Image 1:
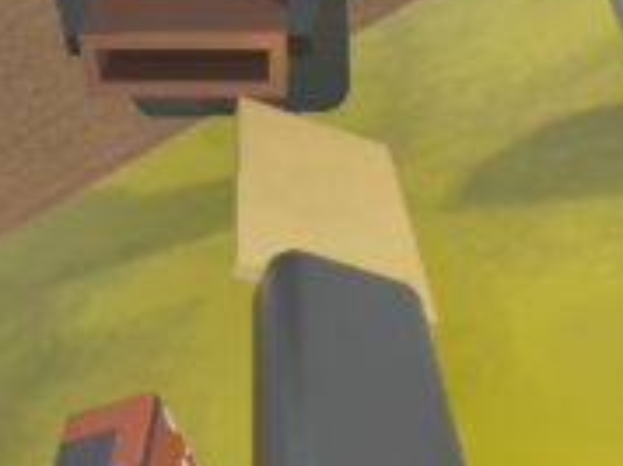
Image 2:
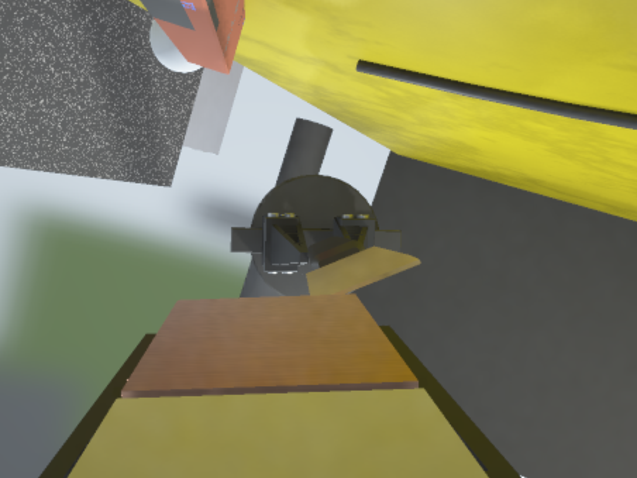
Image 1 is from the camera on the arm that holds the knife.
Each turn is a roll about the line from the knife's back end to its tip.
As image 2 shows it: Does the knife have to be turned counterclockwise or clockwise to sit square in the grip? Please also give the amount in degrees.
clockwise, 23 degrees

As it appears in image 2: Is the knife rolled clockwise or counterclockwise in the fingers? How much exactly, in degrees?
counterclockwise, 23 degrees

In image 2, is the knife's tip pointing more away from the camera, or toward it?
toward
